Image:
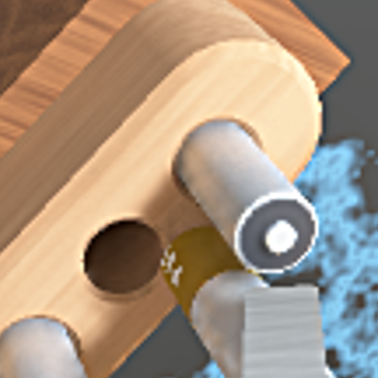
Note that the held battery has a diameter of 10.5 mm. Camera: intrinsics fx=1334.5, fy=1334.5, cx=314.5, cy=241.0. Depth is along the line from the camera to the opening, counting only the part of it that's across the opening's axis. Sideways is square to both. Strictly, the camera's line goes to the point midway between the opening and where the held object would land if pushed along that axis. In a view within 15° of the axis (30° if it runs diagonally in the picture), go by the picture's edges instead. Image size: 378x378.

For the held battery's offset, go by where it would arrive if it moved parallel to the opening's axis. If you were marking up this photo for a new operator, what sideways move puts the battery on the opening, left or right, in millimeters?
Left, 8.2 mm

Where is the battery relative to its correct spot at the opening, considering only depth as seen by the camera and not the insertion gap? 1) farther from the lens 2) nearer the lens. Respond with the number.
1

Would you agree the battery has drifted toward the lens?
No

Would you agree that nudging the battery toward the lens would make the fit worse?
No
